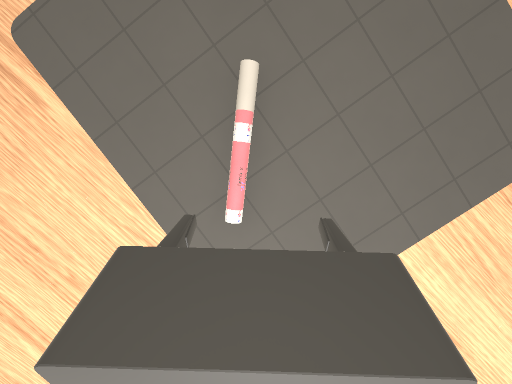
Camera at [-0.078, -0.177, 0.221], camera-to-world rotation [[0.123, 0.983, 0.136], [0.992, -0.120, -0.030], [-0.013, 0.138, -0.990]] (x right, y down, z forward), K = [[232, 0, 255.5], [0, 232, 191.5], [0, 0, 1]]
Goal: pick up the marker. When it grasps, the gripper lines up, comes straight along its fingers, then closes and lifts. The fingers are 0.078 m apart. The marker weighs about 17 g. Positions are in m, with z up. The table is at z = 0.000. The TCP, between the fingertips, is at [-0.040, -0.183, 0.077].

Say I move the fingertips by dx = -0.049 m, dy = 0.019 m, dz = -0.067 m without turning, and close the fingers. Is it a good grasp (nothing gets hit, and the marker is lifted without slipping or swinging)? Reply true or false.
true

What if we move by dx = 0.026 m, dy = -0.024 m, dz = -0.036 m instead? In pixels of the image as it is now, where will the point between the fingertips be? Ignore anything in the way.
[232, 243]

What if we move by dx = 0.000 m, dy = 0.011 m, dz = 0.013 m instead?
[277, 224]
